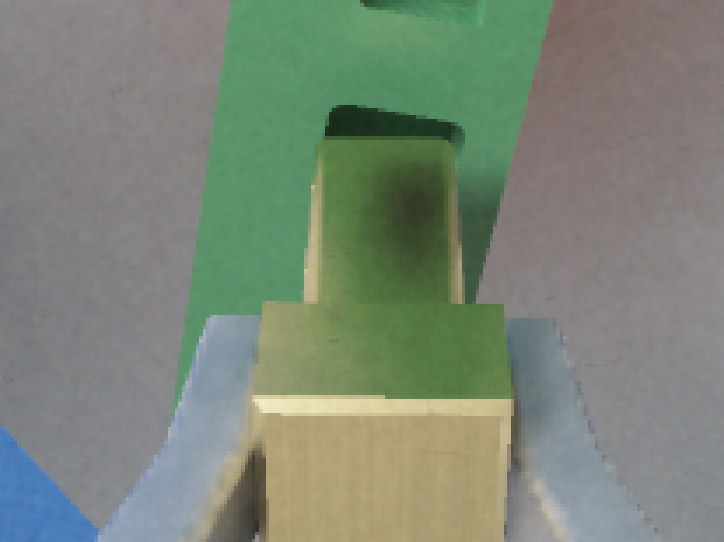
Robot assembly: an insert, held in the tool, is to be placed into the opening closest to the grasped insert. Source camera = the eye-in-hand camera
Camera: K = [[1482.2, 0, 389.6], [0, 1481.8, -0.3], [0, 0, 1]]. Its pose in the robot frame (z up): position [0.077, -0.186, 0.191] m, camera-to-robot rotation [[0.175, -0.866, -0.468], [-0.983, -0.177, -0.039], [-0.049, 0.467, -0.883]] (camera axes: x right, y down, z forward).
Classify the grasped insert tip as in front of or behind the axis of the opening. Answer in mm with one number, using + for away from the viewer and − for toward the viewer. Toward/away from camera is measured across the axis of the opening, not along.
-3
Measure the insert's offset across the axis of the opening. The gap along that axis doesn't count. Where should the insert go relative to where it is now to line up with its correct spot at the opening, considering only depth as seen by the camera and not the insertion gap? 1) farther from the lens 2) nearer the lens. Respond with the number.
1
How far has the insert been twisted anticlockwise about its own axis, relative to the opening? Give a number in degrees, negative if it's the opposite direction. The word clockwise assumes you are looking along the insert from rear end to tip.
+9.5
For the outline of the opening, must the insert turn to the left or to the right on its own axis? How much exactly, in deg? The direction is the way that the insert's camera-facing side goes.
9.5 degrees right
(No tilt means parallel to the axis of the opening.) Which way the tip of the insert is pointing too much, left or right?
It points too much to the left.
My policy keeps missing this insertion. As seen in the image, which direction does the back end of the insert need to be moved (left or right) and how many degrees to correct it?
Left, 2.7 degrees
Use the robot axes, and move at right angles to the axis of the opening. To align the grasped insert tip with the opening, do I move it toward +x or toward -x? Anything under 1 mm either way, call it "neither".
-x
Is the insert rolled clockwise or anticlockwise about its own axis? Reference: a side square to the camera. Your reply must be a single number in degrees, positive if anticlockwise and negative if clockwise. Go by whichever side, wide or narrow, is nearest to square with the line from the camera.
0.0
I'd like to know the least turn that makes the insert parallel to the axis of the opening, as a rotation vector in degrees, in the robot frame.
[-3, 0, 0]
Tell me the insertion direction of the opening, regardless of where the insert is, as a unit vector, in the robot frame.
[0.00, 0.00, -1.00]
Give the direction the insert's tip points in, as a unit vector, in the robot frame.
[0.00, 0.05, -1.00]
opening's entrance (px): (387, 170)
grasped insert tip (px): (384, 195)
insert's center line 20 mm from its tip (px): (383, 306)
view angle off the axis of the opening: 34.5 degrees
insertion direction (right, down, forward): [0.05, -0.47, 0.88]
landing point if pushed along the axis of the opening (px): (388, 148)
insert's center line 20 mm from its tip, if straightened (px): (374, 304)
